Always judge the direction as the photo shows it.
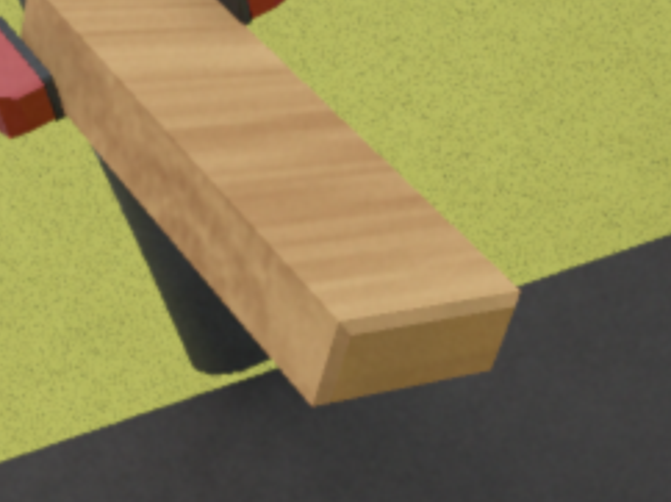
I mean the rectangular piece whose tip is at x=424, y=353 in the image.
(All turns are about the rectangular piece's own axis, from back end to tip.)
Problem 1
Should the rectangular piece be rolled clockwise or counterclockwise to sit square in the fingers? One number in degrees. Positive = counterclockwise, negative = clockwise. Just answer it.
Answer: 26

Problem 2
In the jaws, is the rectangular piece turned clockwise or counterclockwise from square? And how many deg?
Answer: Clockwise, 26°
